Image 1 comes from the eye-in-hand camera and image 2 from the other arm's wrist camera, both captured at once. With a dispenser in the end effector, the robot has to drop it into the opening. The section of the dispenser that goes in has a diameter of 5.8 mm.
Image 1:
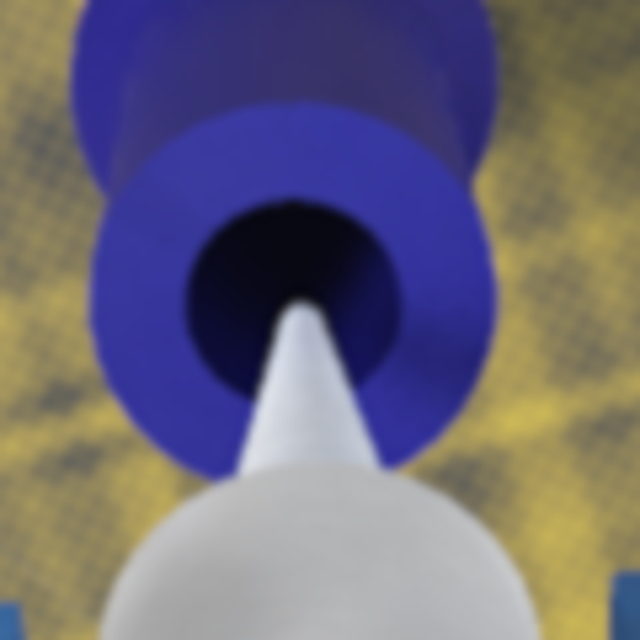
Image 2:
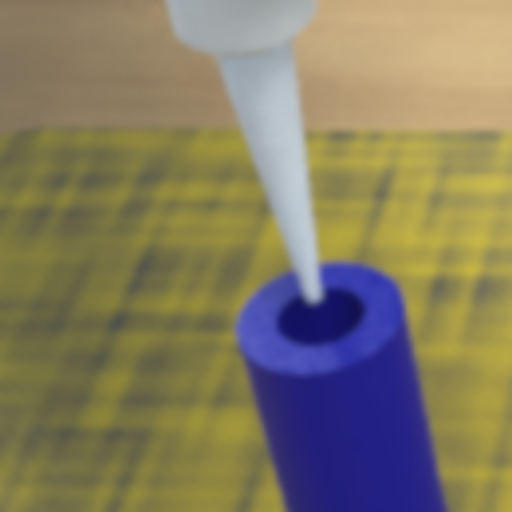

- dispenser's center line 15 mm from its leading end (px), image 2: (278, 148)
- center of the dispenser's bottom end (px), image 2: (313, 296)
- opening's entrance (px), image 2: (320, 316)
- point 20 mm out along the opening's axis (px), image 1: (301, 524)
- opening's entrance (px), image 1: (293, 305)
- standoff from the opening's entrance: 2.0 mm
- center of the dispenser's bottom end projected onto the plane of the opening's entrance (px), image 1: (300, 306)
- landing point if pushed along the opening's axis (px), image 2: (318, 315)
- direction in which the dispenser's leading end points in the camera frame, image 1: [0.00, -0.36, 0.93]
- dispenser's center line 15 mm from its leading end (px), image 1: (309, 485)
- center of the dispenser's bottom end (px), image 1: (301, 324)
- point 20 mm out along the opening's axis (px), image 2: (272, 117)
